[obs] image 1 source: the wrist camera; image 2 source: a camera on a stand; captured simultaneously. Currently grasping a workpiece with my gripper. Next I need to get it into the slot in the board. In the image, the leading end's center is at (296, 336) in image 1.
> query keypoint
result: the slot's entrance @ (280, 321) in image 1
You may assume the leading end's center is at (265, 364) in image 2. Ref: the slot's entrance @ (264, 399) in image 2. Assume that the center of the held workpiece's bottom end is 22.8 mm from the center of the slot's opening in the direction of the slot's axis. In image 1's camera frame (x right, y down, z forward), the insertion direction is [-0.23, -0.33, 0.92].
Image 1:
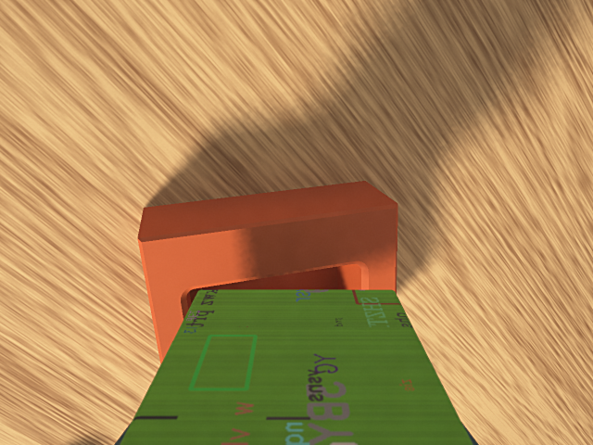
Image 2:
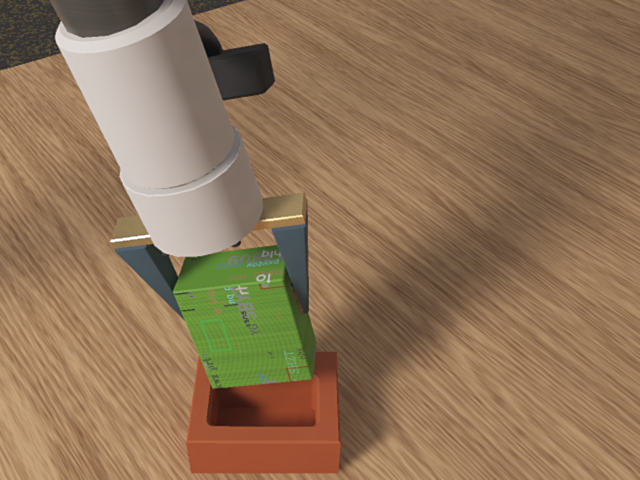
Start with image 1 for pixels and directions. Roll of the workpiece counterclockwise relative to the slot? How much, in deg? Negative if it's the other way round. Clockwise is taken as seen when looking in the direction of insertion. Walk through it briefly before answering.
Across its leading end, its midline runs from (202, 336) to (390, 336)
Matched to the slot, that would run from (202, 342) to (390, 330)
So it's rolled about 4° clockwise
So: -4
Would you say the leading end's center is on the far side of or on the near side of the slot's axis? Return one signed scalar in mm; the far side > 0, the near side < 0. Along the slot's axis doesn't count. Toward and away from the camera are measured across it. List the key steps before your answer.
Image 1: leading end at (296, 336), slot at (280, 321)
Image 2: leading end at (265, 364), slot at (264, 399)
Let g be the gap along the axis, d the offset away from image 1's camera, and s the offset to the right in image 1
s ≈ 2.9 mm
In image 1 it looks 6.1 mm out along the axis: 0.55 g + 0.84 d - 0.01 s = 6.1
In image 2 it looks 20.0 mm out along the axis: 0.59 g - 0.79 d + 0.15 s = 20.0
Solving: g = 22.9 mm, d = -7.7 mm
So: -7.7
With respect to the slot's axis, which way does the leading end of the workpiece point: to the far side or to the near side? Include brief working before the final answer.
Leading end at (296, 336)
30 mm back along its center line: (296, 393)
If it were straight, that would be at (323, 401)
The difference has a component of 15.2 px to the near side
At about 3.13 px/mm, that's 15.2 / 3.13 = 4.9 mm
Its rear end leans asin(4.9 / 30) = 9° that way, so its leading end points to the far side
So: far side
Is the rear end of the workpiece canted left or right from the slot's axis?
left
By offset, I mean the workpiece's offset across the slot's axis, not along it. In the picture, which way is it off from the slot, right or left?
right
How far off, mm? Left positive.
-2.9 mm
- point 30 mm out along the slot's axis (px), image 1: (300, 372)
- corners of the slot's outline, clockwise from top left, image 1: (185, 292), (363, 265), (363, 346), (198, 378)
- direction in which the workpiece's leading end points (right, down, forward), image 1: [0.00, -0.25, 0.97]
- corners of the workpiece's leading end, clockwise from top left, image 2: (222, 351), (315, 341), (312, 379), (213, 388)
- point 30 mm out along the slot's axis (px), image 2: (263, 367)
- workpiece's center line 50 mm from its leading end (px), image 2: (243, 300)
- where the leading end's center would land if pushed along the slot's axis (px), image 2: (266, 388)
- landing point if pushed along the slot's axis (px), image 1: (281, 301)
